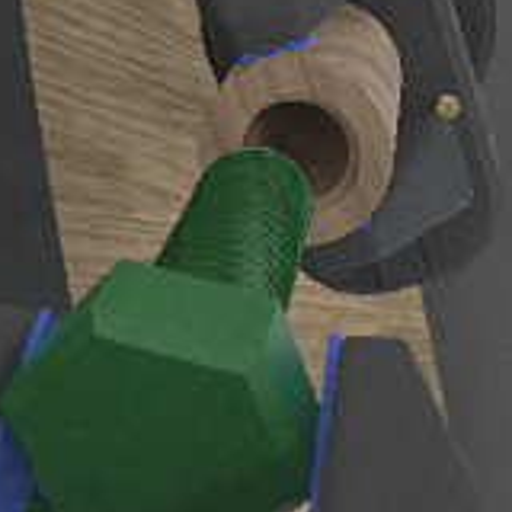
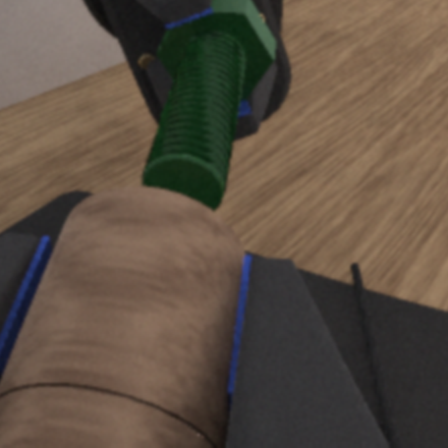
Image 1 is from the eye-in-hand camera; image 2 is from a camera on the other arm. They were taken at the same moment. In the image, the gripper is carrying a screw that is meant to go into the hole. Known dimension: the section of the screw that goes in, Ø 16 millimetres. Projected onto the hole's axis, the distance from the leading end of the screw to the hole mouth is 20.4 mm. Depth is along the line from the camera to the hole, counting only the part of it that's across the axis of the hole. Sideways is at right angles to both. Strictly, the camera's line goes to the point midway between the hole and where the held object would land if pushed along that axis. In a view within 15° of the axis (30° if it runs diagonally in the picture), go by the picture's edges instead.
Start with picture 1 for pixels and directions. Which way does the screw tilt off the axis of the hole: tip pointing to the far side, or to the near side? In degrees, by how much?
0 deg
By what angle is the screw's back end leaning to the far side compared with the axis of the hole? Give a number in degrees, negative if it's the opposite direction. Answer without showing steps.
0
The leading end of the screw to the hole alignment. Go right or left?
Right
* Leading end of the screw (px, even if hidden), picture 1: (256, 199)
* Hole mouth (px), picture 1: (294, 155)
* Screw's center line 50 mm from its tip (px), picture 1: (178, 389)
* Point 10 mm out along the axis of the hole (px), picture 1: (285, 178)
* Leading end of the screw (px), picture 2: (182, 190)
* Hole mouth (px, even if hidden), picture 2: (152, 257)
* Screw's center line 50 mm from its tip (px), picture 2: (214, 59)
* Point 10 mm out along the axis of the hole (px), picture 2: (163, 217)
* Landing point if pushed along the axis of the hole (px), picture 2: (163, 268)
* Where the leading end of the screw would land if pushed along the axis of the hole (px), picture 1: (276, 150)
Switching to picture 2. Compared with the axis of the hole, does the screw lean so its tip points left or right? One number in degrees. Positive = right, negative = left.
0
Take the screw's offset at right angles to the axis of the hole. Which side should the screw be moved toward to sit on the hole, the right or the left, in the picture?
left
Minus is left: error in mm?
2 mm
